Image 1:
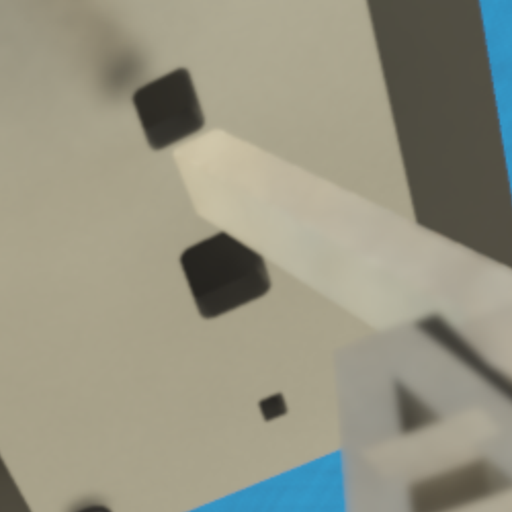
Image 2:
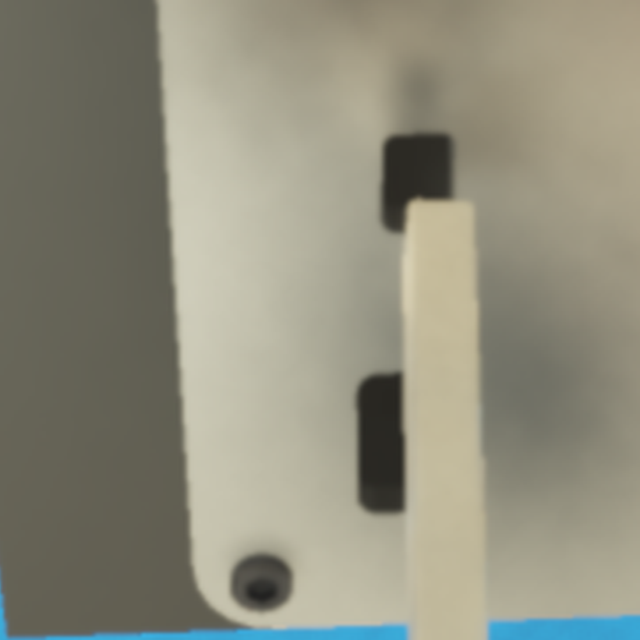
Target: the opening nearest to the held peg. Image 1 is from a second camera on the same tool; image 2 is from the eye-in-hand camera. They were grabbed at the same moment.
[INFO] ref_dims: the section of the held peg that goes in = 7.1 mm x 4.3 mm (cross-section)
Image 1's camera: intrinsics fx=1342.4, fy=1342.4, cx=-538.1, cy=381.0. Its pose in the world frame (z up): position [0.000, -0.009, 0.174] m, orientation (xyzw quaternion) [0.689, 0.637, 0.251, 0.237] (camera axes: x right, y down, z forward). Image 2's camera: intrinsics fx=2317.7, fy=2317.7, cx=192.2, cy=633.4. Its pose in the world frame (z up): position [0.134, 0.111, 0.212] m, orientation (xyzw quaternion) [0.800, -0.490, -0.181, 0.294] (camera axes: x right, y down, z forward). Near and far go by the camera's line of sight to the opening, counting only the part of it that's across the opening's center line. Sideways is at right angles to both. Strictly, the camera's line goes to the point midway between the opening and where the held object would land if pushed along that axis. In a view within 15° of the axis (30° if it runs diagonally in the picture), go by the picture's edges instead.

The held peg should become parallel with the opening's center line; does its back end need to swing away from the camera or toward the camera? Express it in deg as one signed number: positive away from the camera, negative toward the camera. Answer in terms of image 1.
19
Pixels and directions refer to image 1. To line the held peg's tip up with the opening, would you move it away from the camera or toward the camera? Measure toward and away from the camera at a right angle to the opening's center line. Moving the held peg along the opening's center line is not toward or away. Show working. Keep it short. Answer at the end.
Image 1: tip at (208, 172), opening at (168, 110)
Image 2: tip at (437, 233), opening at (417, 183)
Let g be the gap along the axis, d the offset away from image 1's camera, and s the offset to the right in image 1
s ≈ -1.0 mm
In image 1 it looks 6.6 mm out along the axis: 0.65 g + 0.76 d = 6.6
In image 2 it looks 3.6 mm out along the axis: 0.5 g - 0.86 d + 0.11 s = 3.6
Solving: g = 9.0 mm, d = 0.9 mm
Answer: toward
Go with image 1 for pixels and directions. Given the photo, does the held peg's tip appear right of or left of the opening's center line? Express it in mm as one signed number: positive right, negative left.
-1.0
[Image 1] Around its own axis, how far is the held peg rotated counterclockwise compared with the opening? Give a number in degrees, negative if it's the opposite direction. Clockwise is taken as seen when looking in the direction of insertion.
-3
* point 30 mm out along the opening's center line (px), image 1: (340, 299)
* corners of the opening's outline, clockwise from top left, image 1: (129, 93), (186, 63), (207, 126), (152, 154)
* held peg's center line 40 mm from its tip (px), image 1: (465, 316)
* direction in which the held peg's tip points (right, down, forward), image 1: [0.11, -0.37, 0.92]
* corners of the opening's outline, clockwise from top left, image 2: (381, 134), (455, 131), (453, 230), (380, 233)
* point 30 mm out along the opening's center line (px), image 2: (452, 424)
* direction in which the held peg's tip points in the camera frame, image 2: [0.03, -0.87, 0.49]
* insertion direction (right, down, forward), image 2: [0.00, -0.65, 0.76]
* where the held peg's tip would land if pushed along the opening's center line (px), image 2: (427, 168)
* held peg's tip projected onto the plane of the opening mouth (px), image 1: (164, 122)
